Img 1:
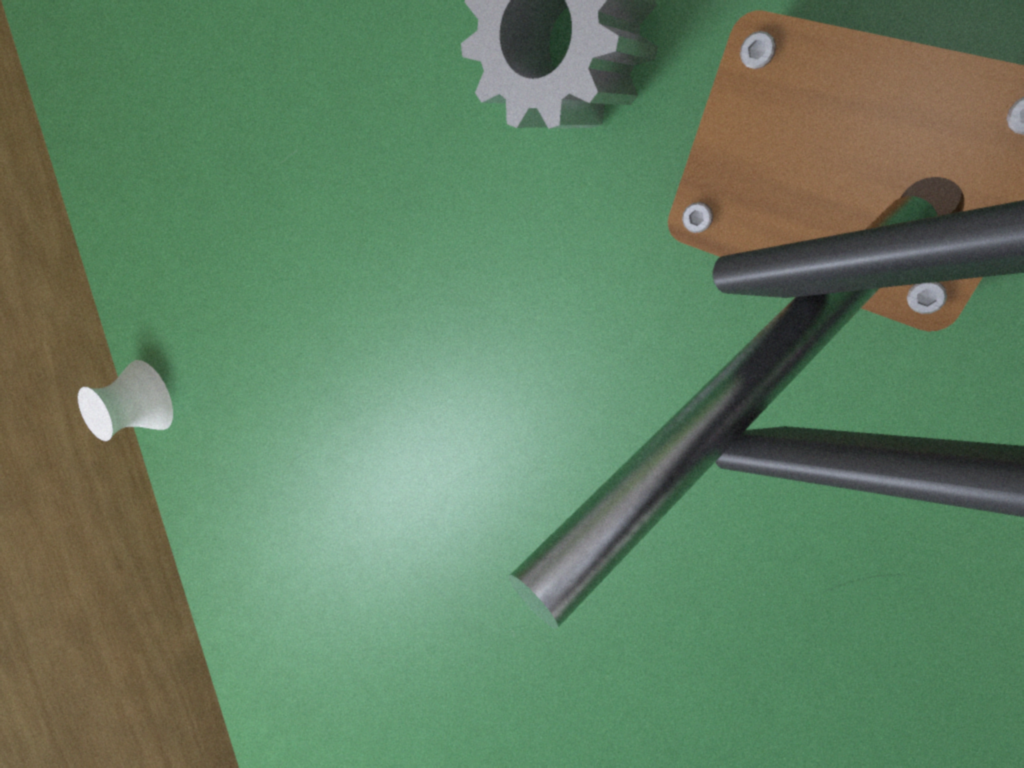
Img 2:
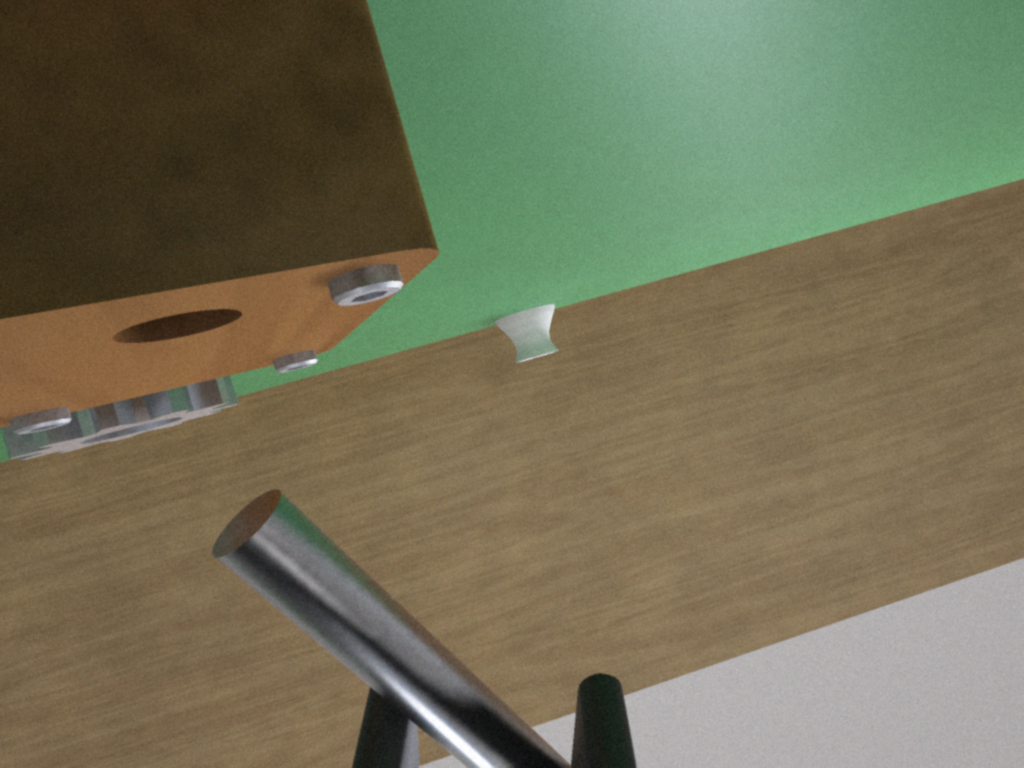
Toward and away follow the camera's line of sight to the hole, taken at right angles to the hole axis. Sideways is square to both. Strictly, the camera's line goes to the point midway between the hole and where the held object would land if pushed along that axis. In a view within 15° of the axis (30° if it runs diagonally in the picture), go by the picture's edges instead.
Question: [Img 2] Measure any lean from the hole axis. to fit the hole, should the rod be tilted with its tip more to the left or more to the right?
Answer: right
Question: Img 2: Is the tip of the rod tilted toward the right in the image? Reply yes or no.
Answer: no
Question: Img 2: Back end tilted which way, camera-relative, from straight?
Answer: Away from the camera.
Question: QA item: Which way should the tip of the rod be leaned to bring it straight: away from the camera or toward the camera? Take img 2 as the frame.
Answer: The tip should be leaned 15° away from the camera.
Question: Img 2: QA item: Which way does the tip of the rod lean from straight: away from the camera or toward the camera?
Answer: The tip leans 15° toward the camera.
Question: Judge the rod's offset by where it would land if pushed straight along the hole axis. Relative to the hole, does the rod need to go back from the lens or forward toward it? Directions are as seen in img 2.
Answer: Forward toward the lens, 2 mm.
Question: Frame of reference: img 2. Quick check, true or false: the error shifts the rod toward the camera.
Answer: False
